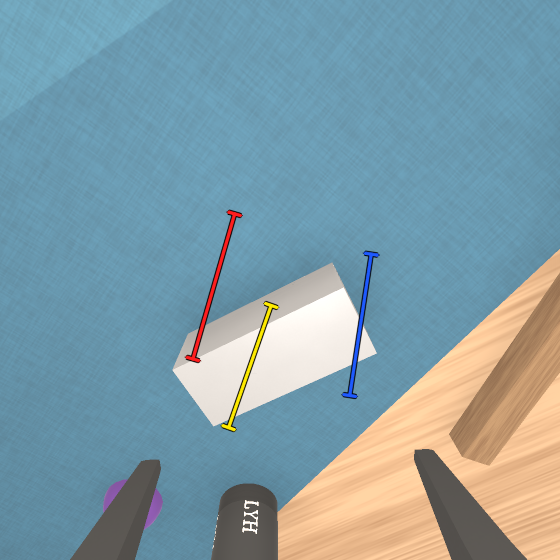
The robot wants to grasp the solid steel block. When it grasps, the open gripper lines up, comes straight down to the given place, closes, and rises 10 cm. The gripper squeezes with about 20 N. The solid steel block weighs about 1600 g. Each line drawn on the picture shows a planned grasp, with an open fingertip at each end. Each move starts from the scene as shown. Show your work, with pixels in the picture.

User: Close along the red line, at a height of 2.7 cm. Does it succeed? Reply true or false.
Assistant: Open fingertips: (192, 358) and (234, 213)
Way in: a finger hits the solid steel block at (191, 374).
Answer: false

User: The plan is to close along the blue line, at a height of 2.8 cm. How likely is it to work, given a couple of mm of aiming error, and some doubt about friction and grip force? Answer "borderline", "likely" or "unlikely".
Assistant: Open fingertips: (349, 395) and (371, 254)
Way in: clear.
The fingers overlap it by 1.5 cm from their tips.
They meet a corner or a slope.
That's too steep for friction to hold.
Answer: unlikely
